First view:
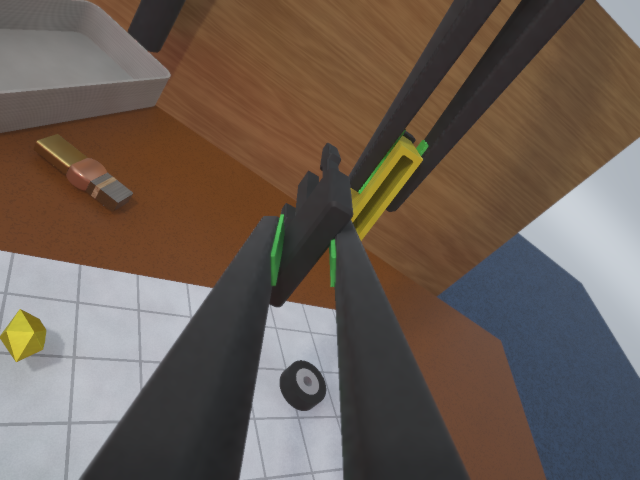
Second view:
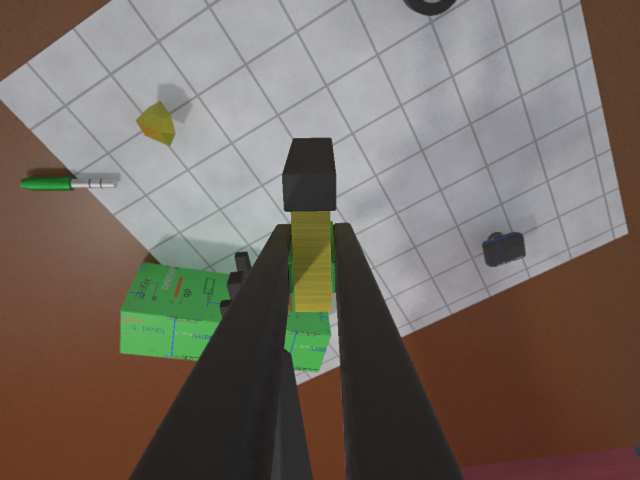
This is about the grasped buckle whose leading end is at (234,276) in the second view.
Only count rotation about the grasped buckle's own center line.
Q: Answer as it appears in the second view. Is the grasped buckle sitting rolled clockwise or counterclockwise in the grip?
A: Counterclockwise

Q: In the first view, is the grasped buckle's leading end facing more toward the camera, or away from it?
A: Away

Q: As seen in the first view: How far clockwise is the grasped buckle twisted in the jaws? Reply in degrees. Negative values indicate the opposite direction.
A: 32
